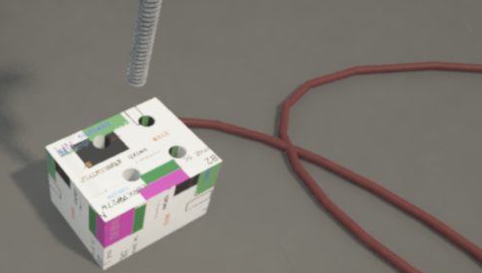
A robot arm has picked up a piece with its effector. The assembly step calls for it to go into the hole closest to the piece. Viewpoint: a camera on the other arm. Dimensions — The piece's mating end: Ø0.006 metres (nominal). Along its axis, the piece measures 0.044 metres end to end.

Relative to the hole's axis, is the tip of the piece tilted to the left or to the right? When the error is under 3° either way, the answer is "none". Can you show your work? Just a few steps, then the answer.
Tip at (136, 81)
20 mm back along its center line: (147, 18)
If it were straight, that would be at (141, 19)
The difference has a component of 5.7 px to the right
At about 3.74 px/mm, that's 5.7 / 3.74 = 1.5 mm
Its upper end leans asin(1.5 / 20) = 4° that way, so its tip points to the left
So: left
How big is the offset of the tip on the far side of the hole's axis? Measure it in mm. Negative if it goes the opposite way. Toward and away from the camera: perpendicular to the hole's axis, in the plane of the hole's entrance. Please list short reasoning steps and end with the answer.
Tip at (136, 81), hole at (131, 174)
Gap along the axis ≈ 38.3 mm
Pushed straight in, it lands at (128, 166)
Its miss has a component of 6.9 px further from the camera
Scale that way ≈ 2.07 px/mm
Offset = 6.9 / 2.07 = 3.3 mm
So: +3.3
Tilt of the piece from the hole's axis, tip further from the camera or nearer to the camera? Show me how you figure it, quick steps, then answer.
If it were straight, the piece would be seen about 52° from end-on
It's seen about 55° from end-on
Its upper end leans 55 - 52 = 3° further from the camera, so its tip points nearer to the camera
So: nearer
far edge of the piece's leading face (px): (136, 75)
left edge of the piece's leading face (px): (126, 79)
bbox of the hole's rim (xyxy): [121, 167, 140, 181]
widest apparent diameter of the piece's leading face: 19 px
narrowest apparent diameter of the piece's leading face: 12 px
